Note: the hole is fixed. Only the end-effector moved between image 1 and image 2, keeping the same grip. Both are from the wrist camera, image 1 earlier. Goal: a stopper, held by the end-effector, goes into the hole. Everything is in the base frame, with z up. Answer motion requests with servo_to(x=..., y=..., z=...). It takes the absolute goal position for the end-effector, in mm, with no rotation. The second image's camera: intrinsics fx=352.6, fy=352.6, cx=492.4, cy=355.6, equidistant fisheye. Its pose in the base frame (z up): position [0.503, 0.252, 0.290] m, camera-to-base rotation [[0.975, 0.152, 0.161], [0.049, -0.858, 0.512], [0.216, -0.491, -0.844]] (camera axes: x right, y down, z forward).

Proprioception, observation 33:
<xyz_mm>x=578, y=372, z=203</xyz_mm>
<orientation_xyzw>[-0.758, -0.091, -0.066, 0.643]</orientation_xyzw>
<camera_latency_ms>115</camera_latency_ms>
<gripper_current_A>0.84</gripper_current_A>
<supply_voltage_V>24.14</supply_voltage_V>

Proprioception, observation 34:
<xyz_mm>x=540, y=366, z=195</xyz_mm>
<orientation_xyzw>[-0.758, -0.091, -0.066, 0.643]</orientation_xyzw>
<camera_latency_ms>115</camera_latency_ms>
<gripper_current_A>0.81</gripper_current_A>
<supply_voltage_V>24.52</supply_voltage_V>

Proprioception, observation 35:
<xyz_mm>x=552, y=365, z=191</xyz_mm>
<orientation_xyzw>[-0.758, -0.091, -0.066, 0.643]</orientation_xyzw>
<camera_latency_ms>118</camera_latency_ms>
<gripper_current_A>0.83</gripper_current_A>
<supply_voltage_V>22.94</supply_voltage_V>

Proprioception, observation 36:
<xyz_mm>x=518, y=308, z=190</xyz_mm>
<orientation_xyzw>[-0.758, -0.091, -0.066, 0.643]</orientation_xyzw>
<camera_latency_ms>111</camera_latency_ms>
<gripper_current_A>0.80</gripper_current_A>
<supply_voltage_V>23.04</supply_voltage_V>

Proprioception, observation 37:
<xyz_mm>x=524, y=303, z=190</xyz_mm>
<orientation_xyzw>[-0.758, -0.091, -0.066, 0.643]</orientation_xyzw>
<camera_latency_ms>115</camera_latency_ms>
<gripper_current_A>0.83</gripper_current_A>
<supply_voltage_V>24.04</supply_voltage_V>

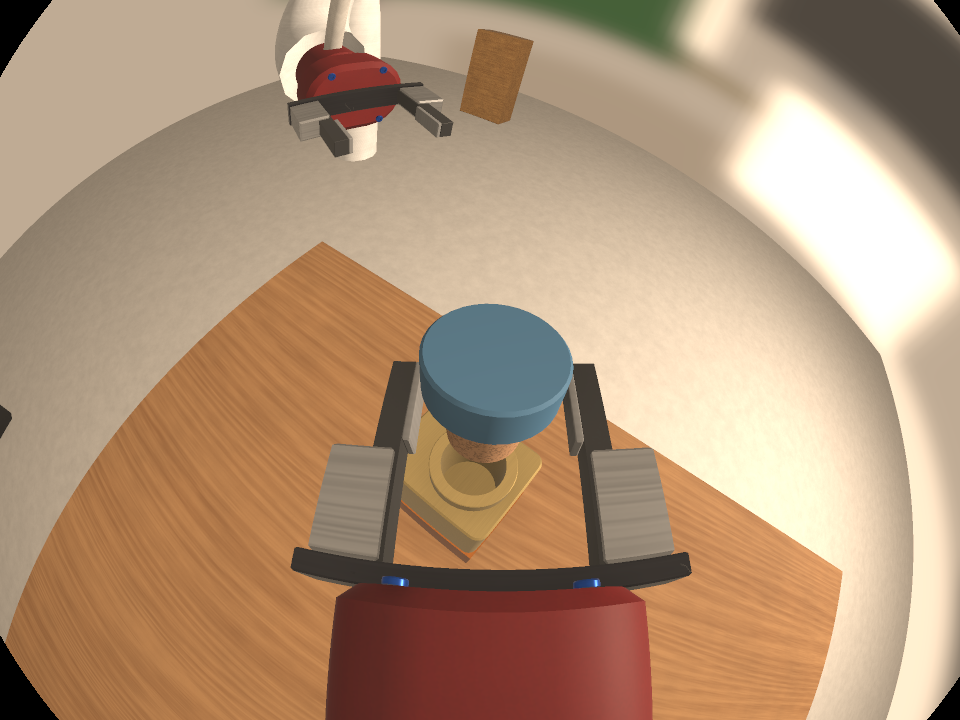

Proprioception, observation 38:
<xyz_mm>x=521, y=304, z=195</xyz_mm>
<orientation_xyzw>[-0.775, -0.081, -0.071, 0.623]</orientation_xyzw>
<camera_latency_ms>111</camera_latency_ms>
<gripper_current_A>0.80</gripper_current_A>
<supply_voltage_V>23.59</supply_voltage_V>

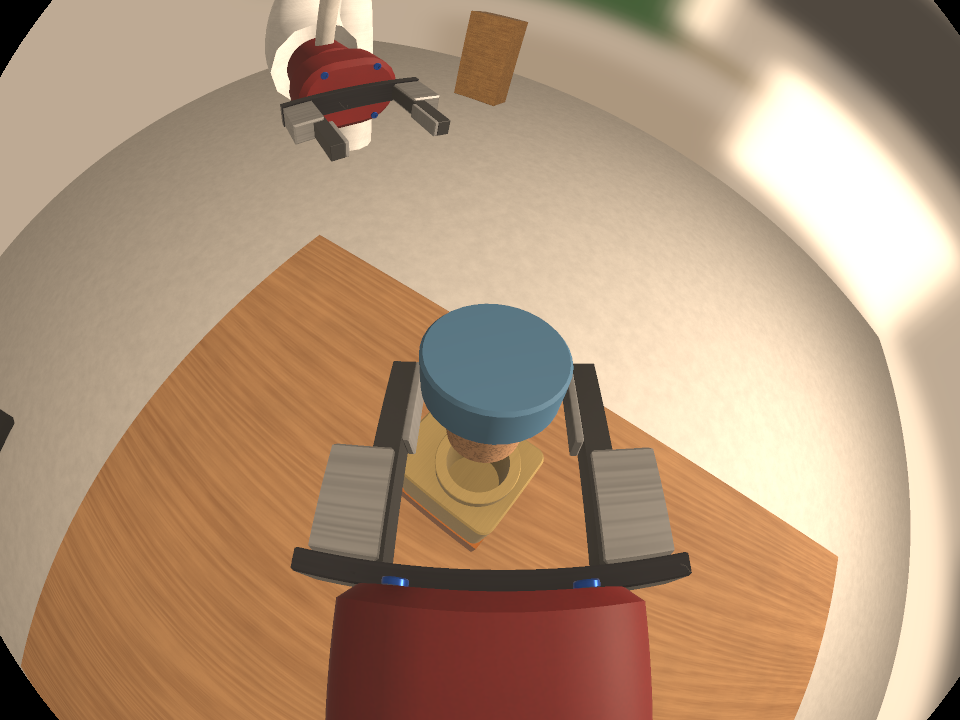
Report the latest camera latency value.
111 ms
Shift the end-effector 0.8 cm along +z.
servo_to(x=521, y=304, z=203)
